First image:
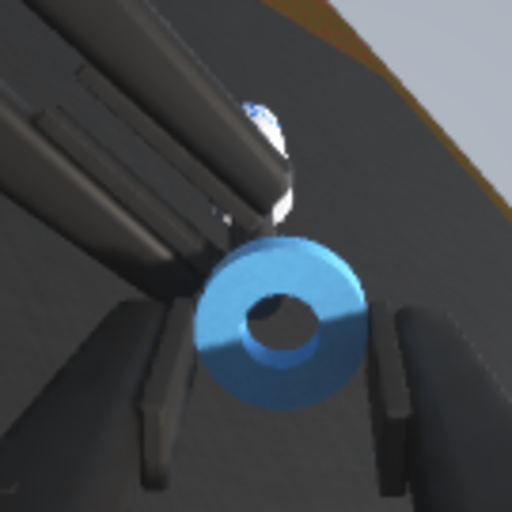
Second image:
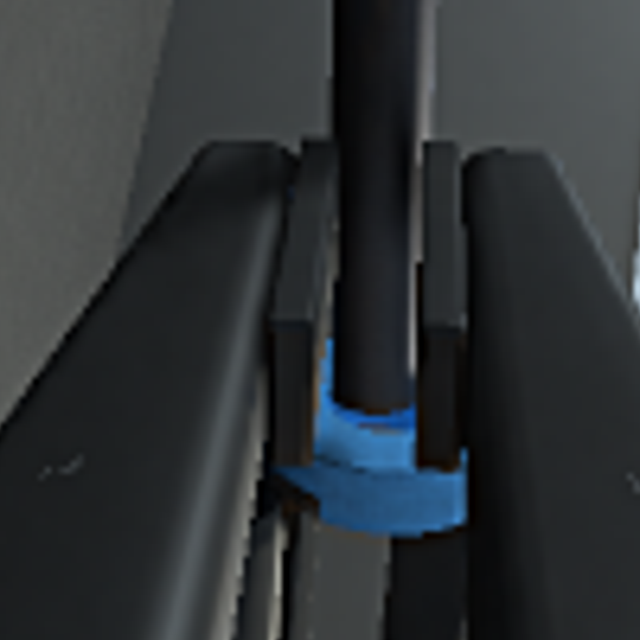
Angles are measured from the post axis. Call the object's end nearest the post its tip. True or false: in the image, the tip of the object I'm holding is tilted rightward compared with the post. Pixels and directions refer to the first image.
True

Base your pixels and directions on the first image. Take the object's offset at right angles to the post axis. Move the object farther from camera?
No

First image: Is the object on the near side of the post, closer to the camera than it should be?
No

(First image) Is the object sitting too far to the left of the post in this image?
No
